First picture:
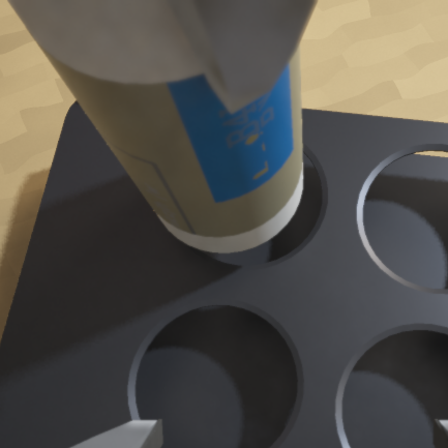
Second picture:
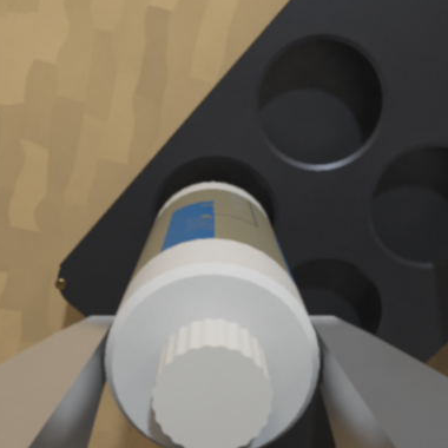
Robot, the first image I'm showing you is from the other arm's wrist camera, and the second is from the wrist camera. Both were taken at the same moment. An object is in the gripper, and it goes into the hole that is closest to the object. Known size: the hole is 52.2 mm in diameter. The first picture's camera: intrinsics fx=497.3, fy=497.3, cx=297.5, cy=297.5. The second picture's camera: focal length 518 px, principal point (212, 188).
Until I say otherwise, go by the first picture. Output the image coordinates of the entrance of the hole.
(248, 194)
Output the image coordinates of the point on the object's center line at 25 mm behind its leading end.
(214, 141)
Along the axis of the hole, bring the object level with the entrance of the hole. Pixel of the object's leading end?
(233, 200)
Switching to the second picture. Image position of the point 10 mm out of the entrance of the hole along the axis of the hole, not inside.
(214, 225)
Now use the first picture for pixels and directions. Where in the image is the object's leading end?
(228, 184)
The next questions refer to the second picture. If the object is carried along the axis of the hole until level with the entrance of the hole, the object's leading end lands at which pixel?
(212, 232)
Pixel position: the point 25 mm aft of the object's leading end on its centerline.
(212, 259)
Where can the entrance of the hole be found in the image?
(214, 219)
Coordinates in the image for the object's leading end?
(212, 239)
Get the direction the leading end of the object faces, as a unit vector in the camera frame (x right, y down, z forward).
[0.00, -0.20, 0.98]
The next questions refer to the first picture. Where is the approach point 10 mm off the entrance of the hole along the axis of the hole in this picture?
(244, 180)
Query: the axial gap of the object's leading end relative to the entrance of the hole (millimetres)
11.5 mm
